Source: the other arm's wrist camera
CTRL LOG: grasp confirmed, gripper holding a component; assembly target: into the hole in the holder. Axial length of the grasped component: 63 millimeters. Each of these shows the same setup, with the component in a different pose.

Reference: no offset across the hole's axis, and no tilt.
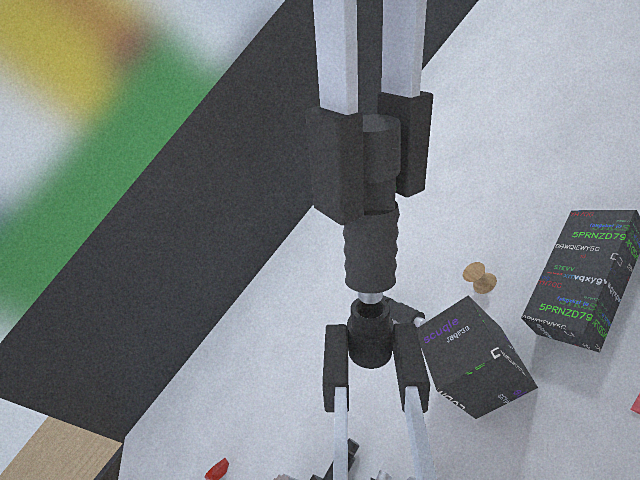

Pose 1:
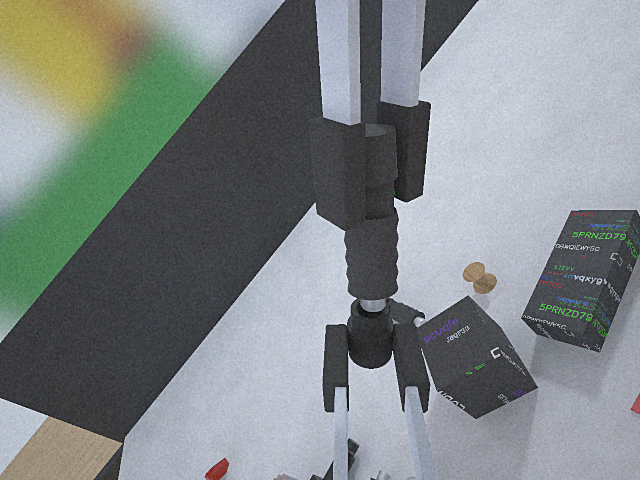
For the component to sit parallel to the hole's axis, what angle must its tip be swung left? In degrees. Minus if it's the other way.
2
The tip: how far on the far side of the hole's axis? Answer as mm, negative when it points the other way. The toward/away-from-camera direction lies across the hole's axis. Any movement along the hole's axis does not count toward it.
-1
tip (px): (373, 304)
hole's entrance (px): (370, 307)

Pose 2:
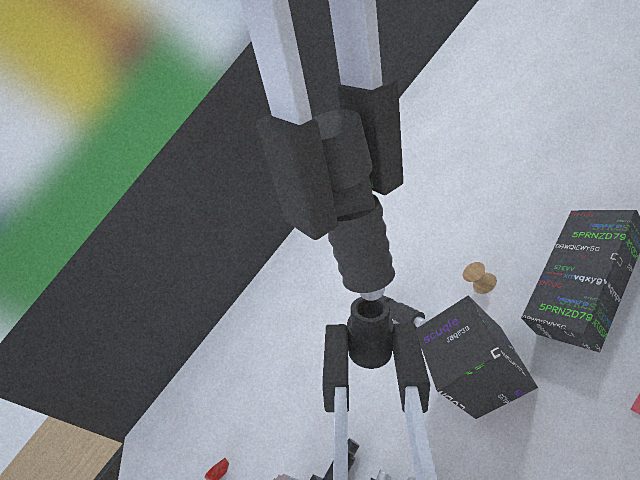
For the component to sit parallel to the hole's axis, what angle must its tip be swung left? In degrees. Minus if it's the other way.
10
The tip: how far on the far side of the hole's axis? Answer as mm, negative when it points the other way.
-3
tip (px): (372, 290)
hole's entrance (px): (370, 307)

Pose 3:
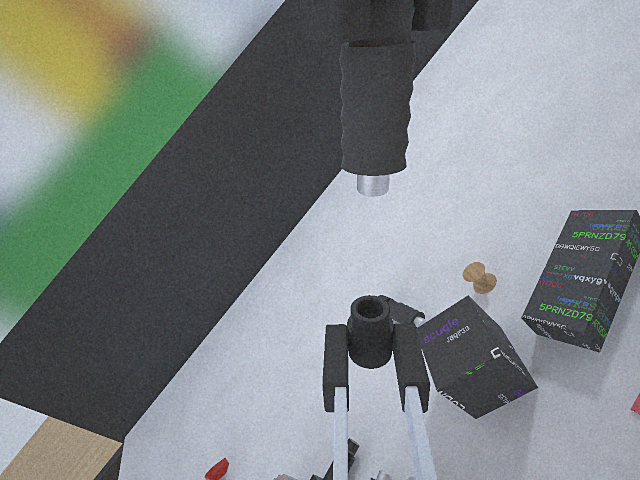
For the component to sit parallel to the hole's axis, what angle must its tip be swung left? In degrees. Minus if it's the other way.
-1
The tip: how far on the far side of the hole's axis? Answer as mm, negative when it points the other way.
-4
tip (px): (372, 189)
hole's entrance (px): (370, 307)

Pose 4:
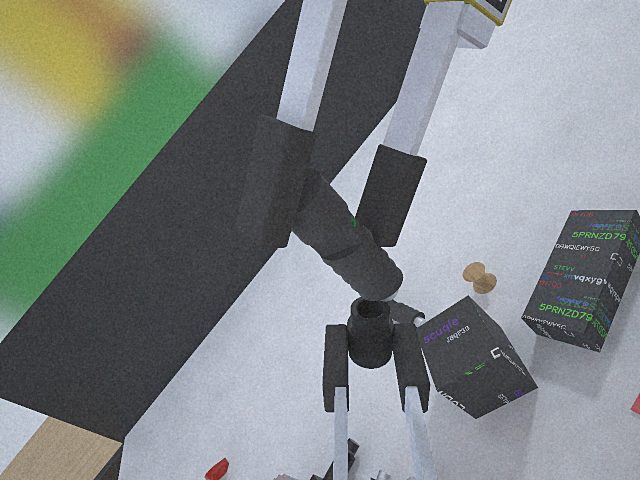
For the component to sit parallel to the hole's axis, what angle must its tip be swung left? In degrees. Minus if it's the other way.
23
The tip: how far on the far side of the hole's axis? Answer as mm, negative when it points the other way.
6
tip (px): (387, 290)
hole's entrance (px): (370, 307)

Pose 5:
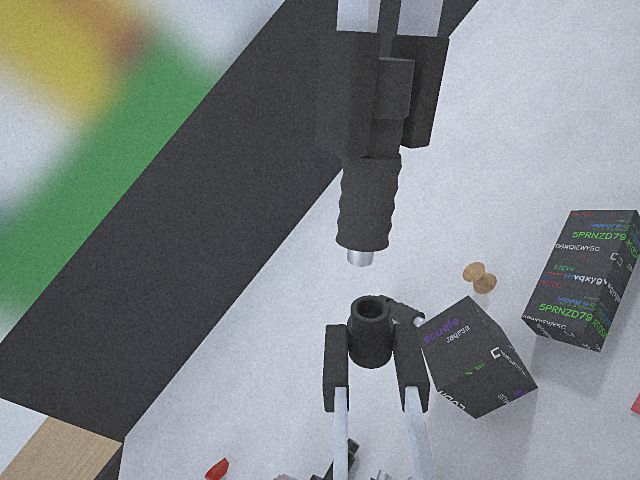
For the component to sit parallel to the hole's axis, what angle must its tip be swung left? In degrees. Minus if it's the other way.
-7
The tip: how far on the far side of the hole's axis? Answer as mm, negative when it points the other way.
1
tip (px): (359, 259)
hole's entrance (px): (370, 307)

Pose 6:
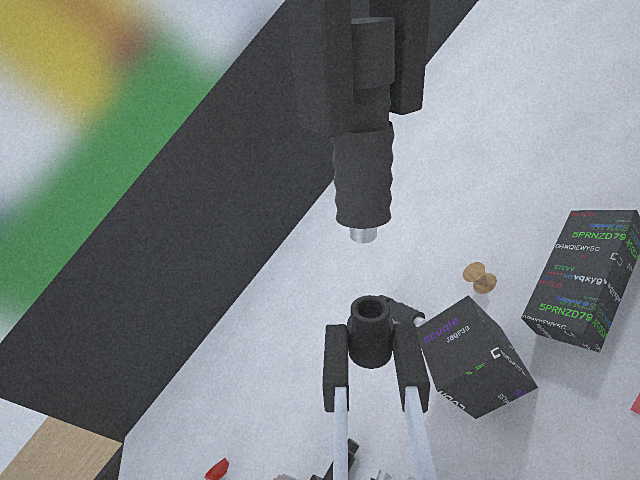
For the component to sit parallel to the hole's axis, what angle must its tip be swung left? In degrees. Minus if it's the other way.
0
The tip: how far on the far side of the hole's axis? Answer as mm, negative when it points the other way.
3
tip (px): (363, 236)
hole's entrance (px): (370, 307)

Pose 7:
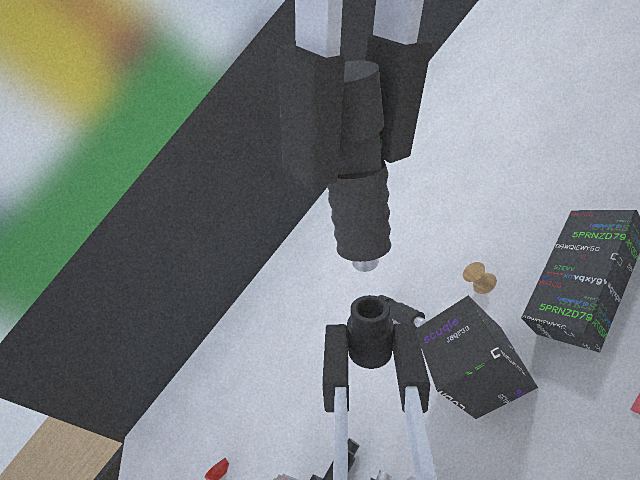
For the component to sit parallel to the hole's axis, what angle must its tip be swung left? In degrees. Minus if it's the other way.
4
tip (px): (365, 262)
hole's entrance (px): (370, 307)
